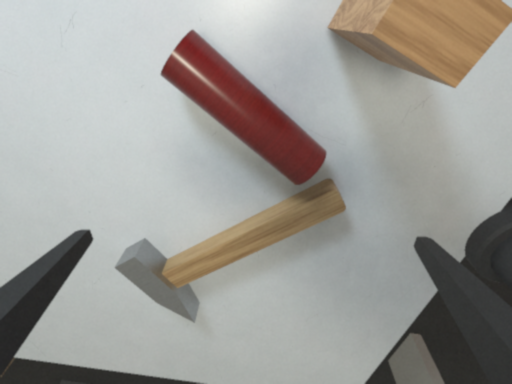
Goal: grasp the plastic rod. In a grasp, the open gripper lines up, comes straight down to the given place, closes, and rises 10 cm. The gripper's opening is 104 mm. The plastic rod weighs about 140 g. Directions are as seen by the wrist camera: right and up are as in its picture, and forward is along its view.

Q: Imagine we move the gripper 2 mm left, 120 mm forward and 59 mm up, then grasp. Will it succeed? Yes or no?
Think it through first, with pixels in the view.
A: Open fingertips: (181, 131) and (322, 133)
Their height above the table: 36 mm
Way in: clear.
The fingers overlap it by 3 mm from their tips.
They meet a corner or a slope.
That's too steep for friction to hold.
Answer: No
